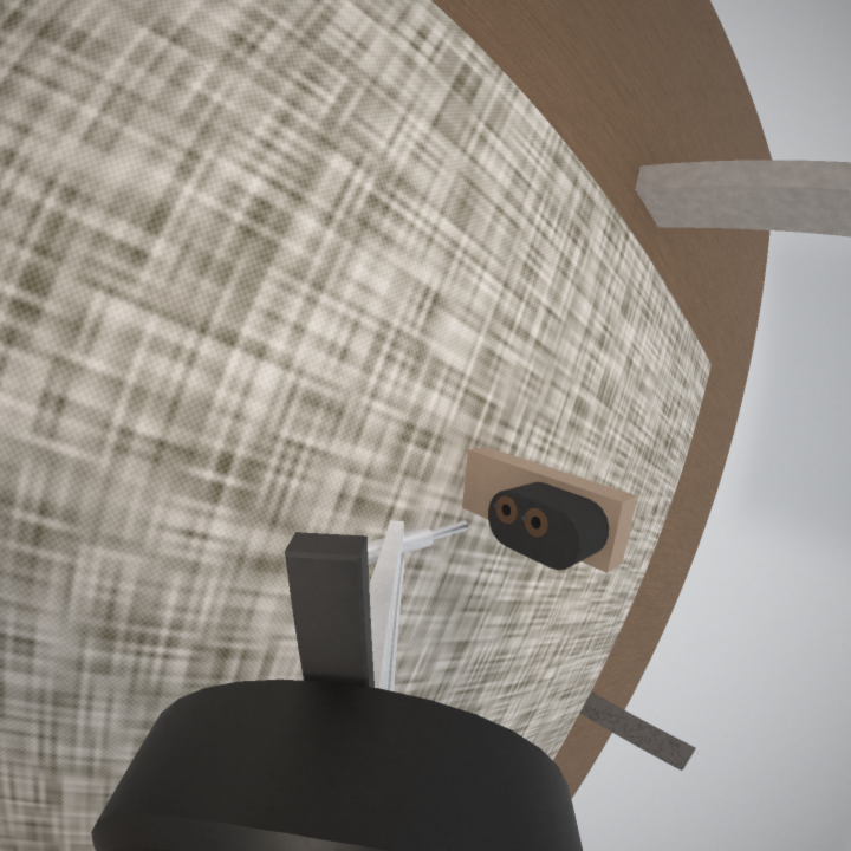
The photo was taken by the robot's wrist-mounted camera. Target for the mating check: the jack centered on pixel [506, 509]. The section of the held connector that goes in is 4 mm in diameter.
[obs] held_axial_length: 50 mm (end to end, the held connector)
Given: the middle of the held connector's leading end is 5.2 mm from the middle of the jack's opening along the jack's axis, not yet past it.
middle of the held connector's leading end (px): [466, 524]
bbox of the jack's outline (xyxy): [501, 503, 510, 516]
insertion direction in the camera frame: [0.77, -0.08, 0.63]
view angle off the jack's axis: 43 degrees
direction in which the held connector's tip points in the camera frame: [0.83, -0.12, 0.54]
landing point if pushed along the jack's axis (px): [475, 522]
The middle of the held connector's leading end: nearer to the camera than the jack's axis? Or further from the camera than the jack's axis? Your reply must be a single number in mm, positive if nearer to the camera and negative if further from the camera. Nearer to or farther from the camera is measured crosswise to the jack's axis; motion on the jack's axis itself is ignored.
-17.8
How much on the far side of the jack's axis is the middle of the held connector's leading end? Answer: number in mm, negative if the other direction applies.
17.8
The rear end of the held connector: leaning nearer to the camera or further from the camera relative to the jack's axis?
further
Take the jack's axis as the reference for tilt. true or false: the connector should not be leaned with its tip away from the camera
false
